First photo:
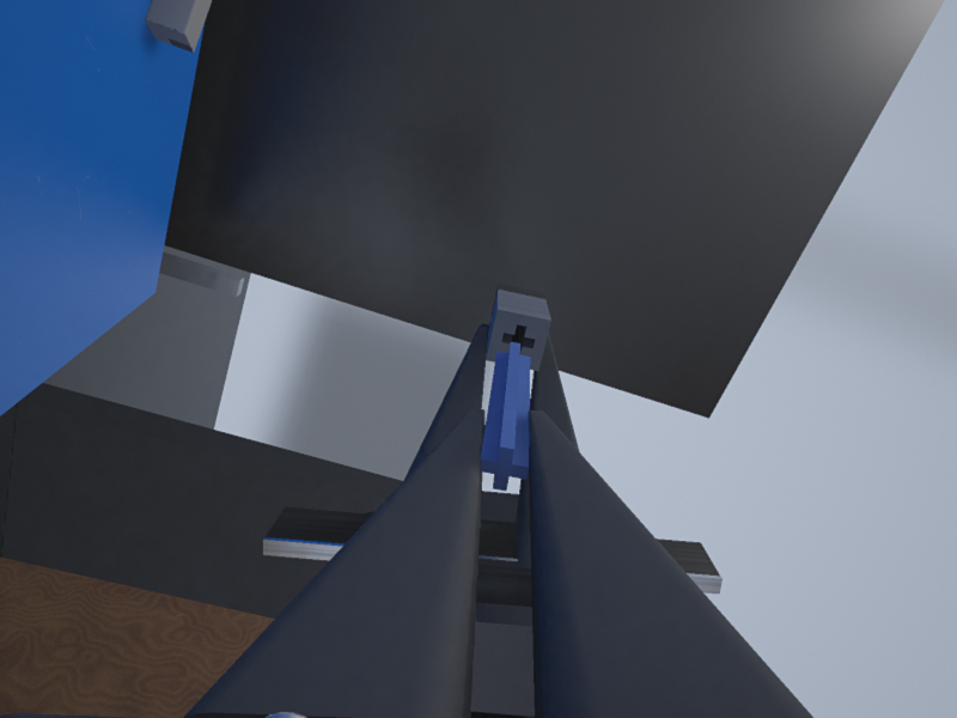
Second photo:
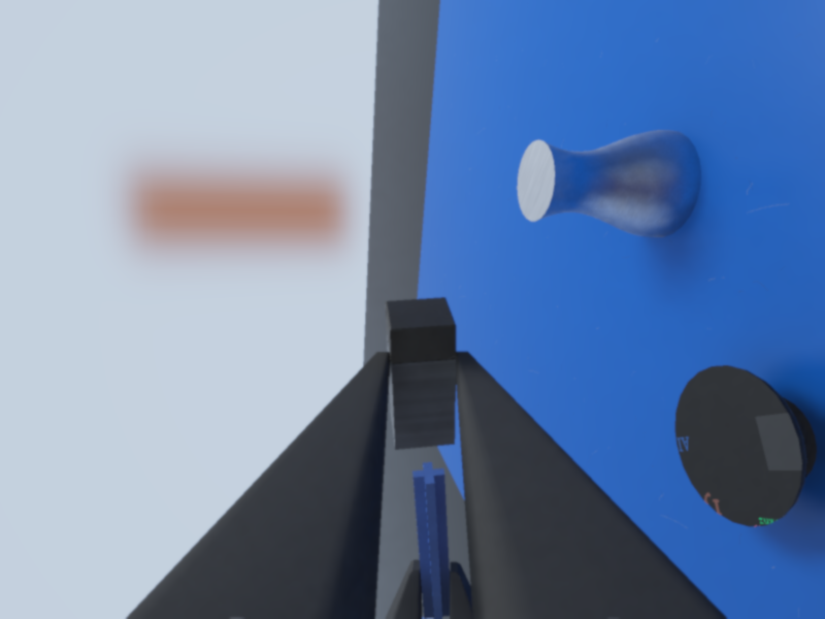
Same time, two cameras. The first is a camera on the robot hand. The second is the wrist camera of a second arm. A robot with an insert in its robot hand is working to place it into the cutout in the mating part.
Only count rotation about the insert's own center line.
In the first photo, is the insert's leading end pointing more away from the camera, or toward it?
Away

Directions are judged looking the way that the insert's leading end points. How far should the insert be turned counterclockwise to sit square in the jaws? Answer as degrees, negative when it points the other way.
8.6

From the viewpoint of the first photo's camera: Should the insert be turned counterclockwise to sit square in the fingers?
Yes

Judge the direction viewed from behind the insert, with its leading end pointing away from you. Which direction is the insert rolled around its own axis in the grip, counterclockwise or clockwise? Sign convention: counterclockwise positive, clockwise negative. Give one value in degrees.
-8.6
